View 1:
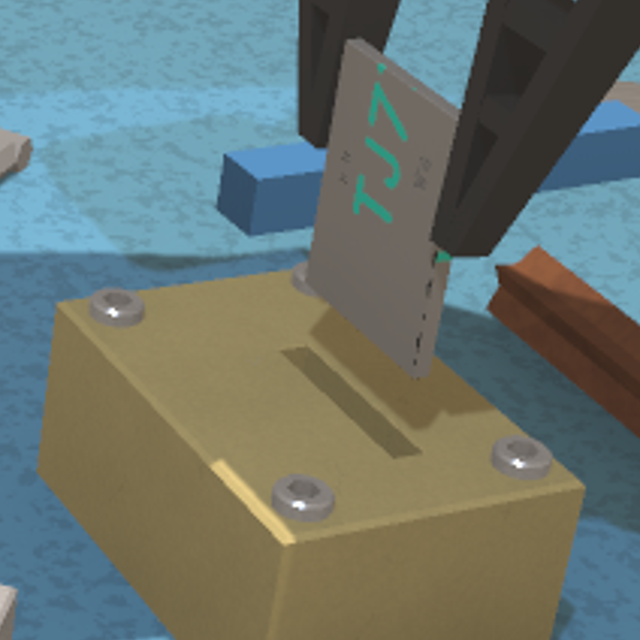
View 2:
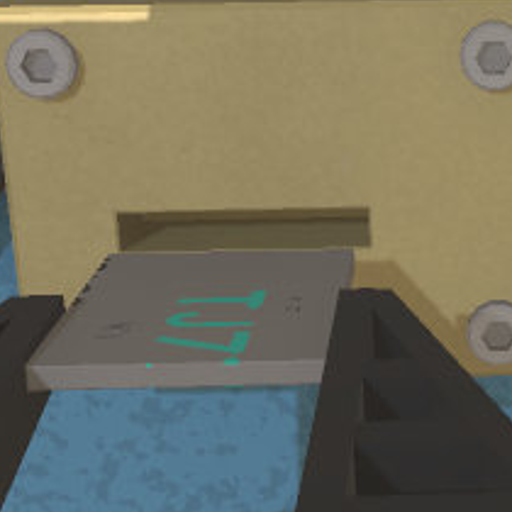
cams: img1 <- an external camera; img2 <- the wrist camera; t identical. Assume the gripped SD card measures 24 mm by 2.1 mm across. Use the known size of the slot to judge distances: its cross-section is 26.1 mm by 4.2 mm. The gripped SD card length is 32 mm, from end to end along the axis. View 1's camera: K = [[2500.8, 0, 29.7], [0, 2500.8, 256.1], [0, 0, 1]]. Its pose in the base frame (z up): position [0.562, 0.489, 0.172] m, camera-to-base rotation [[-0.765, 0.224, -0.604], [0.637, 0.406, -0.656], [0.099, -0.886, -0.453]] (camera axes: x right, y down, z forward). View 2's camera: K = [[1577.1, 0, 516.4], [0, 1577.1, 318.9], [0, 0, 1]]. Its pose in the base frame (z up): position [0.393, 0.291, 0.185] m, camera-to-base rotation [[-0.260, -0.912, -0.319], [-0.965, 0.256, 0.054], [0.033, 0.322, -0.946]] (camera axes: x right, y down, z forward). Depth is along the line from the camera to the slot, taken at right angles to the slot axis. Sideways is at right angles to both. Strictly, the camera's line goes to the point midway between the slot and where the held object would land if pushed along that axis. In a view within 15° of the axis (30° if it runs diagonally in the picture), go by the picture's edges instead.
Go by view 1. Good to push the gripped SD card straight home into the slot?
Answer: Yes. It's lined up and straight, so push it straight in.
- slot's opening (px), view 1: (349, 398)
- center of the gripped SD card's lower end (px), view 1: (364, 329)
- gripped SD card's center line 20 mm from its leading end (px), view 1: (392, 175)
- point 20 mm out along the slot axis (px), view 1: (376, 249)
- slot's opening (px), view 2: (244, 231)
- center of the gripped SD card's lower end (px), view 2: (232, 260)
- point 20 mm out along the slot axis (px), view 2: (215, 289)
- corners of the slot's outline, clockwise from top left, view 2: (116, 214), (368, 208), (370, 247), (119, 253)
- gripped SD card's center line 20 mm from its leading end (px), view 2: (200, 326)
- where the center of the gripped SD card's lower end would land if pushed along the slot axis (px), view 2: (245, 235)
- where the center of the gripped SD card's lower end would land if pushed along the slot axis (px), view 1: (352, 397)

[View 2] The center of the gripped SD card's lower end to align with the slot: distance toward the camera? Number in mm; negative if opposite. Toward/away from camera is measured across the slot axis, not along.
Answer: 0
